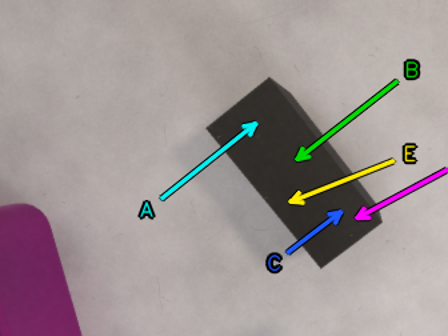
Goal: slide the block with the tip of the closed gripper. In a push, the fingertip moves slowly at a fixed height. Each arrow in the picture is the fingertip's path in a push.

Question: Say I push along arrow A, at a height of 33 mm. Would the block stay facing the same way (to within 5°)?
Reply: No
